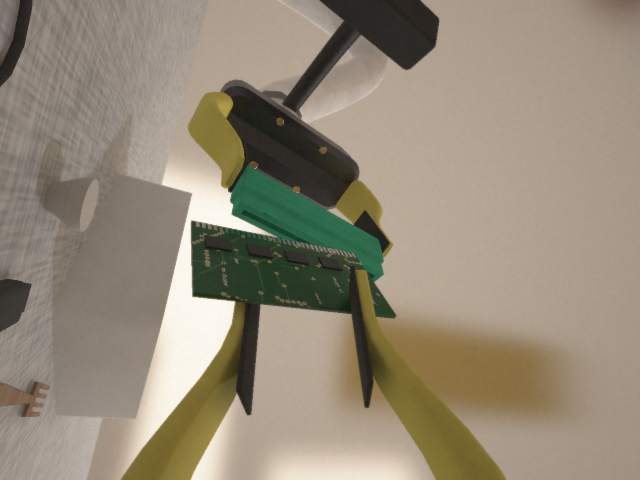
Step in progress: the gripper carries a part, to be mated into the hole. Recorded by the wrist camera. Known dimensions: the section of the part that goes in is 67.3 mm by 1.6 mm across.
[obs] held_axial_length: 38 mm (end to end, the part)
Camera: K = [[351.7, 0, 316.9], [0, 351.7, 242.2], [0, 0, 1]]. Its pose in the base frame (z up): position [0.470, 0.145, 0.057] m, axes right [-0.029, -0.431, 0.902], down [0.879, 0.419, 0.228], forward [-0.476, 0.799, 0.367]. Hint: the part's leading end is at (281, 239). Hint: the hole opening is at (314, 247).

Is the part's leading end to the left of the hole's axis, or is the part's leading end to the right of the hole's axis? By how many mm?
Left, 13.4 mm

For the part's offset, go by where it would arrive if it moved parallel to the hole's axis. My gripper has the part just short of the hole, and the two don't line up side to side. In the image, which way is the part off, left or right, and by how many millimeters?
Left, 13.4 mm

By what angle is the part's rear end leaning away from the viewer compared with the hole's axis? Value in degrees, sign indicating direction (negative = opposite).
-10

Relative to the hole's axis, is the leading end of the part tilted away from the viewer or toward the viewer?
Away

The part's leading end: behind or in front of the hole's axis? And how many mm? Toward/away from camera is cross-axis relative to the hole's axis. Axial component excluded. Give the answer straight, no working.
In front, 10.1 mm

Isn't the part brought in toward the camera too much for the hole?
Yes

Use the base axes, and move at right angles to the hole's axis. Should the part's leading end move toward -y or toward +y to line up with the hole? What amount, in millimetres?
+y, 3.4 mm

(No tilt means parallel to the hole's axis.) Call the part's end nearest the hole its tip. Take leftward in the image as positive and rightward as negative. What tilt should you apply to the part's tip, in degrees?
-14°

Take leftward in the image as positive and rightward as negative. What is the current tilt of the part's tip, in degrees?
14°

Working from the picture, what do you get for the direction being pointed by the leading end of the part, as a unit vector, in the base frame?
[-0.84, 0.53, -0.10]

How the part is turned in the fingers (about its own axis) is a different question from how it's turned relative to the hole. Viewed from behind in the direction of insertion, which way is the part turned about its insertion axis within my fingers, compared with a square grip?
Clockwise

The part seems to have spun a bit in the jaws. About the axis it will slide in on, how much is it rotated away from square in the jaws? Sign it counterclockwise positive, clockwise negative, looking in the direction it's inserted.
-26°

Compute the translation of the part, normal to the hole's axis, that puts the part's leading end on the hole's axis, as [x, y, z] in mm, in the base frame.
[2.2, 3.4, 16.3]

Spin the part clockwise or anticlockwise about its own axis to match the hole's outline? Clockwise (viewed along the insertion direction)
Clockwise

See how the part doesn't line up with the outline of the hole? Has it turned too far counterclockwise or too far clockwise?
counterclockwise
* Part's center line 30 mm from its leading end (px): (301, 290)
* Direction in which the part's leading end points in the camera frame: [-0.30, -0.54, 0.79]
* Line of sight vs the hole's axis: 45°
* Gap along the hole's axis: 5.6 mm
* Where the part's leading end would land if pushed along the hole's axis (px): (281, 230)
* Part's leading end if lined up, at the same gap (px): (315, 257)
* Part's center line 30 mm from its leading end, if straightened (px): (278, 303)
